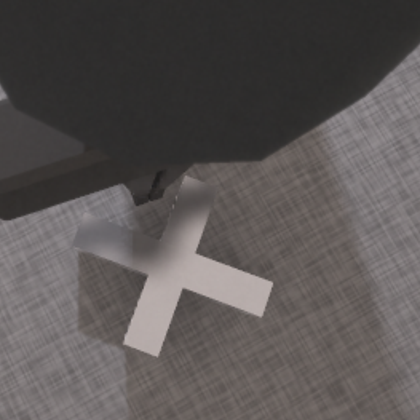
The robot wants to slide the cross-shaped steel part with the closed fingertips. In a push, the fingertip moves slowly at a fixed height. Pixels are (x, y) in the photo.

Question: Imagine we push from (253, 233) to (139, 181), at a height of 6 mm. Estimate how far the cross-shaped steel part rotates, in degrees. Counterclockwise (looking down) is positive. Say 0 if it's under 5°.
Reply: 45
